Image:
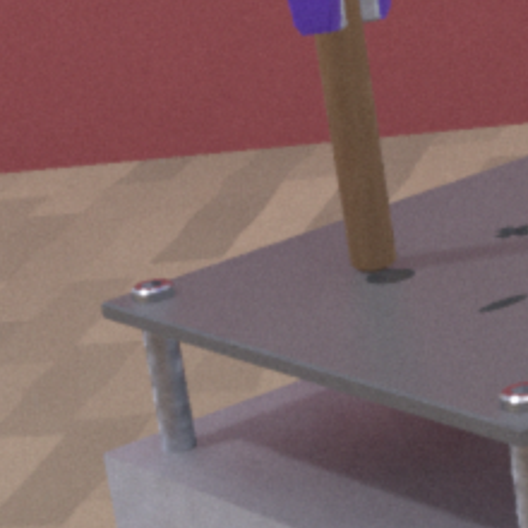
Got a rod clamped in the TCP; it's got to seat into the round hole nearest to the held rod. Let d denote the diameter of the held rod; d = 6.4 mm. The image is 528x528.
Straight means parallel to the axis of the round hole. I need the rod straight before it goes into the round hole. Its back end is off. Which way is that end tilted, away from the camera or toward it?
Toward the camera.
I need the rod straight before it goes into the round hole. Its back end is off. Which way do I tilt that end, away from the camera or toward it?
Away from the camera.
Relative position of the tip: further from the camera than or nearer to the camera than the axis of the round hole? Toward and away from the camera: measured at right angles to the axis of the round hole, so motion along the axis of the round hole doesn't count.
Further
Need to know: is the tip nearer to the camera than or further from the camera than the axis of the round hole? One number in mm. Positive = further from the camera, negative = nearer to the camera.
5.1
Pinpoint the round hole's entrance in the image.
[390, 276]
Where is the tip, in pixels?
[374, 263]
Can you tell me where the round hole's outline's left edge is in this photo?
[365, 279]
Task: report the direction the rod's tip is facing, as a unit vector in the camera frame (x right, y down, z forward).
[0.20, 0.83, 0.52]
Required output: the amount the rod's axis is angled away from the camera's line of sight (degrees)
63.9
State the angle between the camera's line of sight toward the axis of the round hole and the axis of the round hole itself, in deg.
73.4
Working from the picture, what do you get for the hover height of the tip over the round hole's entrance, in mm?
0.6
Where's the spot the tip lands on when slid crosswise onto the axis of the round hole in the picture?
[390, 272]
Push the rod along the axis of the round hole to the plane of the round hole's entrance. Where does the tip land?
[374, 267]
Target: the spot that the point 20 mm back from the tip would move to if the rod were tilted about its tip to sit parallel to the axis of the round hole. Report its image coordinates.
[354, 121]
